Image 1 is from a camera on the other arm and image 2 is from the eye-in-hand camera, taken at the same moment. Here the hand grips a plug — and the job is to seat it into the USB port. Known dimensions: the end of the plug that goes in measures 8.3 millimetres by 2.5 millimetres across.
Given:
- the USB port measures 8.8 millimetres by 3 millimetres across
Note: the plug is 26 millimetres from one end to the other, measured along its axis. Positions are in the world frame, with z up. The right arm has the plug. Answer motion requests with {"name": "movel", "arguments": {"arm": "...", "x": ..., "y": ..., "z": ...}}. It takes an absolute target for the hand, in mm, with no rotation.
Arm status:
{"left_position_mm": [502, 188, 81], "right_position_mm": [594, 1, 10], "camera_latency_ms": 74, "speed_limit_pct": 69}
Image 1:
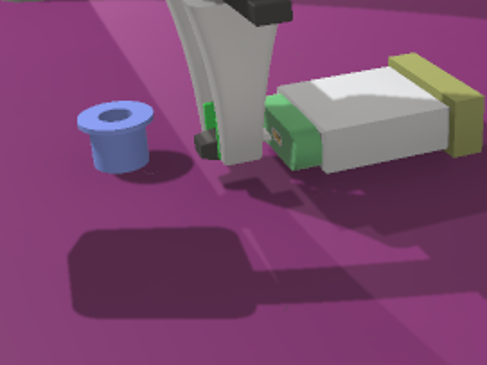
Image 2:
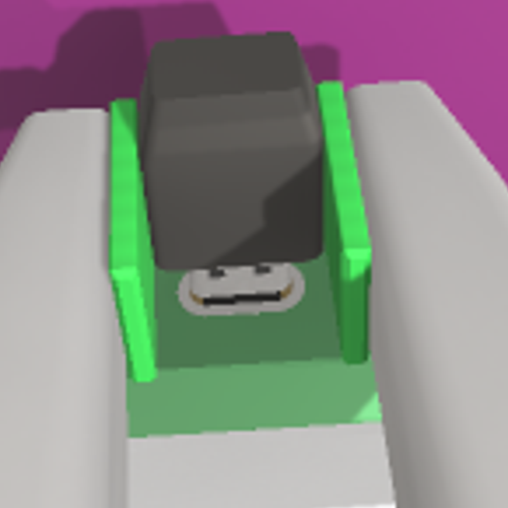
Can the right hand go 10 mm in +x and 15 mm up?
{"name": "movel", "arguments": {"arm": "right", "x": 604, "y": 1, "z": 25}}
